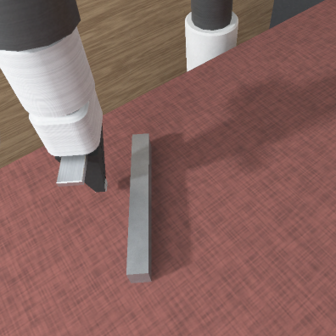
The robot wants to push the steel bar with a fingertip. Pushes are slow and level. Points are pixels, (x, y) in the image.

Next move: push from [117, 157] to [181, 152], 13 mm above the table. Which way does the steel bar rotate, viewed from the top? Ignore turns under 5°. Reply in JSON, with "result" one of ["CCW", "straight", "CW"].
{"result": "CW"}
